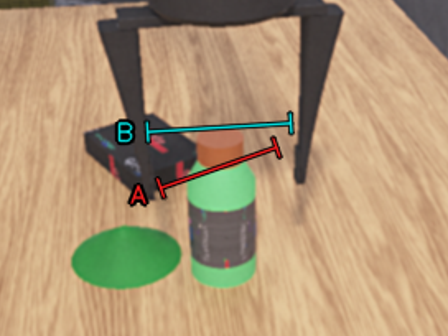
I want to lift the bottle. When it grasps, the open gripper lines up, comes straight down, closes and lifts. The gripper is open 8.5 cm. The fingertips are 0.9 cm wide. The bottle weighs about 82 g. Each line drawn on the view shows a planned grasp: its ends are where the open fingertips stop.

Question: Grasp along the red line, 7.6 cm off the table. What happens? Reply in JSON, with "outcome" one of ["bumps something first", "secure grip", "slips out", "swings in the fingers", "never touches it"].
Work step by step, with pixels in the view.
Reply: Open fingertips: (160, 187) and (276, 147)
Way in: clear.
The fingers overlap it by 2.0 cm from their tips.
Width at the pads: 3.1 cm
Once gripped, the pads press on it about 30° from head-on.
Weight: about 82 g
Center of mass: (222, 213), 0.1 cm horizontally from the middle of where it's gripped
The pads can hold that.
Answer: {"outcome": "secure grip"}
